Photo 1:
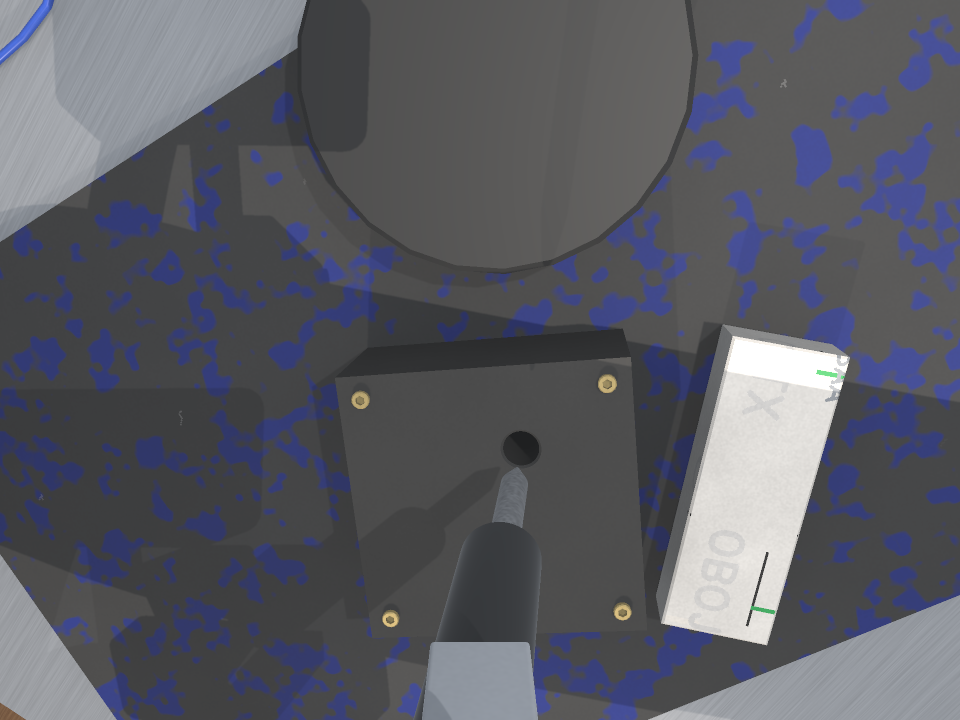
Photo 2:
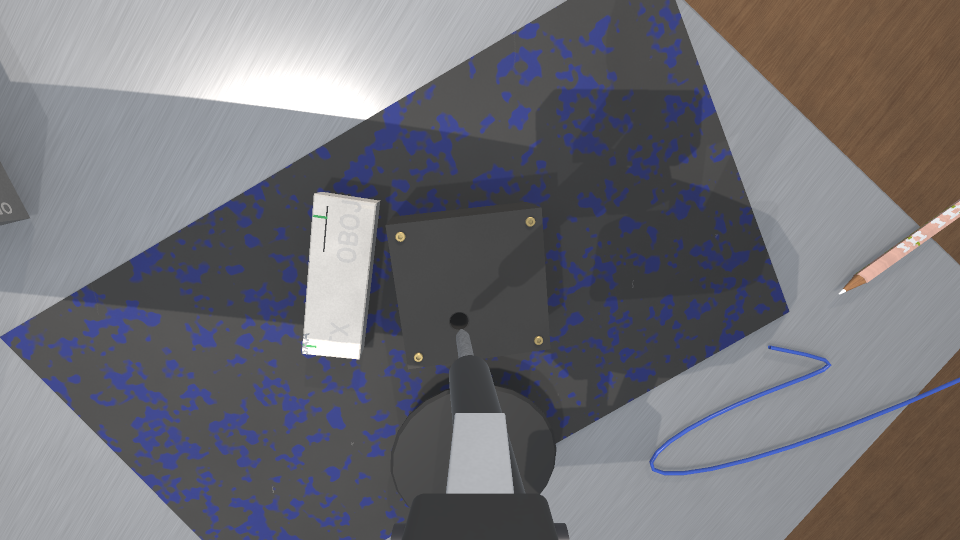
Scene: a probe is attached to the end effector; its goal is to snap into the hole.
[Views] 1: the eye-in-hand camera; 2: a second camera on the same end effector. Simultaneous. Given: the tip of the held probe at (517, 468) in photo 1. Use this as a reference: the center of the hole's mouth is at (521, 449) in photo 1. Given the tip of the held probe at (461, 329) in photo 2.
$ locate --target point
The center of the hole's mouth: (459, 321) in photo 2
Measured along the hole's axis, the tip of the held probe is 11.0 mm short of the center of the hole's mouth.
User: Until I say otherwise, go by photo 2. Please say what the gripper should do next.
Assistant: It's lined up and straight, so slide it straight in.
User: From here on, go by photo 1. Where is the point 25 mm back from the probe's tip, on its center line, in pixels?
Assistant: (508, 519)
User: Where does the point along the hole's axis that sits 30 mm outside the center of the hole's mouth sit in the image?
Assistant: (511, 502)
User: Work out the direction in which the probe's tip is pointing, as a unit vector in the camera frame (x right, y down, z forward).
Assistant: [0.11, -0.25, 0.96]
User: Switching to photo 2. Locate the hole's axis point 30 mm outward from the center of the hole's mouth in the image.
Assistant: (464, 349)
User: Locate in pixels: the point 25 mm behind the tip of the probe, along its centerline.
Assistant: (465, 354)
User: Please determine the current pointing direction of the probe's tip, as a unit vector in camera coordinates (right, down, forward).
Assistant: [-0.11, -0.23, 0.97]
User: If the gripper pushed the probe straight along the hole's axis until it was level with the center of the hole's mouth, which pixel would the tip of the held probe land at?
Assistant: (459, 320)
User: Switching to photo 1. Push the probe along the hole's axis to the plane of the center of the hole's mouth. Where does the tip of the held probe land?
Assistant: (520, 451)
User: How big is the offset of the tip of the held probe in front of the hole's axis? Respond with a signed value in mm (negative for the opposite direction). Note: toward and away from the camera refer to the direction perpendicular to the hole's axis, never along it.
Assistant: -0.5
